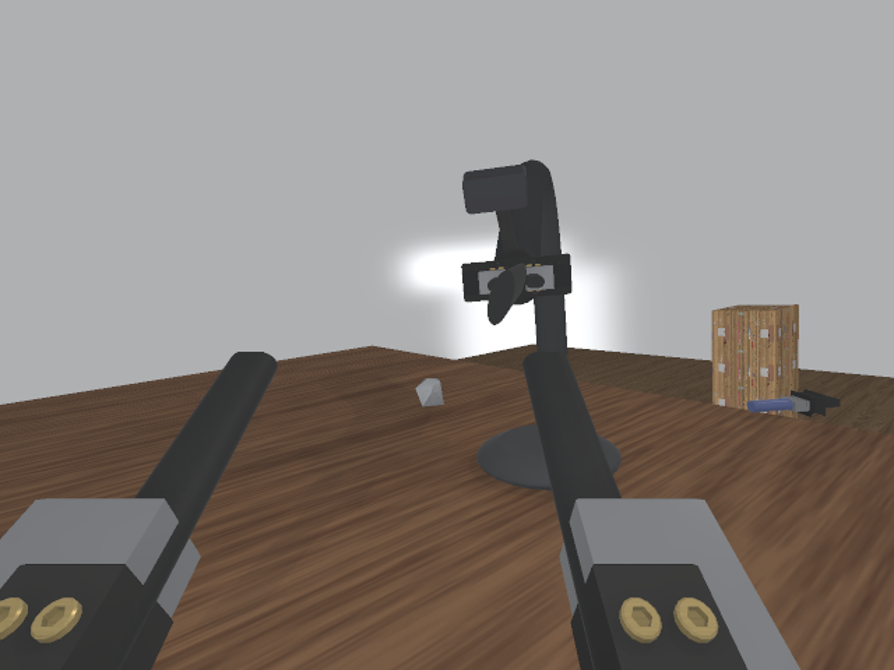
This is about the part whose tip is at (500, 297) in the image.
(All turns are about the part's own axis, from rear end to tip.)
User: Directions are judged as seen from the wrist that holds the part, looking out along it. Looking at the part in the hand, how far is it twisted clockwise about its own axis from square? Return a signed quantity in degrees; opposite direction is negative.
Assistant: -20
